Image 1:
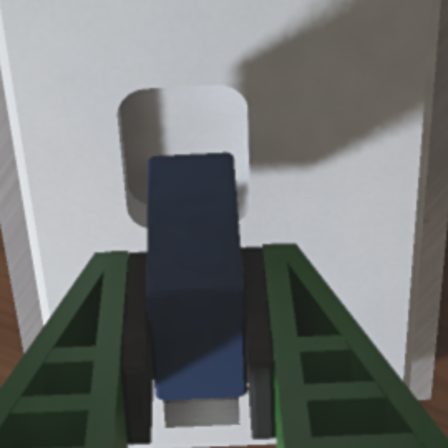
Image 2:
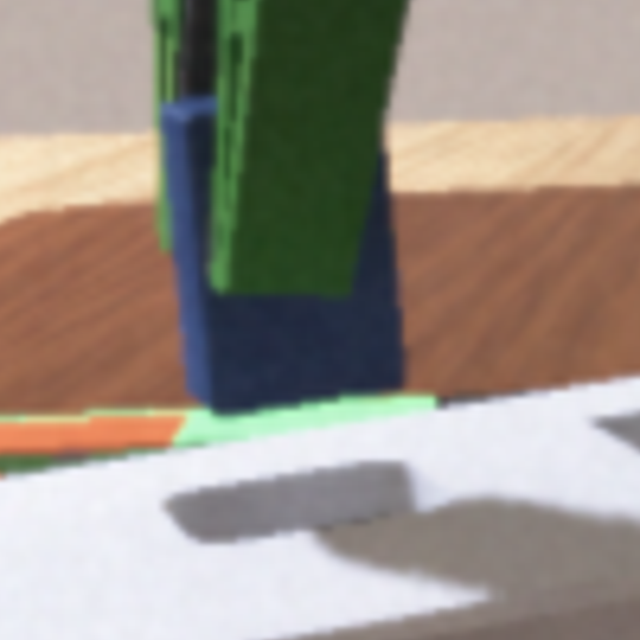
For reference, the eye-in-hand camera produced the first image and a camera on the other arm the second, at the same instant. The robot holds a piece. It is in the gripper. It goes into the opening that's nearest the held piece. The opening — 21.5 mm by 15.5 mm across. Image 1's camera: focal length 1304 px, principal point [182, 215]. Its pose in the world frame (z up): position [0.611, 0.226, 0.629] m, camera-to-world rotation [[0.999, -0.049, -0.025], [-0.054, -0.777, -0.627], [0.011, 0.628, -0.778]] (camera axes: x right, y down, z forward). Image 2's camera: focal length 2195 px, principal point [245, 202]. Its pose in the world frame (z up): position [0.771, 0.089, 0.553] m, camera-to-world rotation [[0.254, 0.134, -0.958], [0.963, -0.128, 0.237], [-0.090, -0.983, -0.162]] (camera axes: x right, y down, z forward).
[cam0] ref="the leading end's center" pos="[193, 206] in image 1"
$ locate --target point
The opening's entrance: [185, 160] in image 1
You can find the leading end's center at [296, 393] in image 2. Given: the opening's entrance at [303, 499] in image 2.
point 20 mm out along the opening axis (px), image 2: [281, 253]
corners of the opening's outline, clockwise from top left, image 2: [151, 495], [400, 454], [464, 503], [195, 549]
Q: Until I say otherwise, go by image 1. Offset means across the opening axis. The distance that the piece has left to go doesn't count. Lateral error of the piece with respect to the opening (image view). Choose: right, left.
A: Right
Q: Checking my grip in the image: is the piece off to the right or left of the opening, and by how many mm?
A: Right, 0.9 mm
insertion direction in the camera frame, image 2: [0.09, 0.98, 0.16]
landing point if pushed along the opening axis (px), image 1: [192, 160]
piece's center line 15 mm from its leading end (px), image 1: [196, 292]
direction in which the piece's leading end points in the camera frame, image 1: [-0.01, -0.63, 0.78]
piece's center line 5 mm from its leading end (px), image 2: [290, 331]
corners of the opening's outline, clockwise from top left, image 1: [114, 90], [247, 83], [250, 225], [129, 231]
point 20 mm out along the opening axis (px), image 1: [187, 268]
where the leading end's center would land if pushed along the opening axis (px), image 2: [306, 502]
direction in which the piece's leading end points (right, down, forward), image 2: [0.09, 0.98, 0.17]
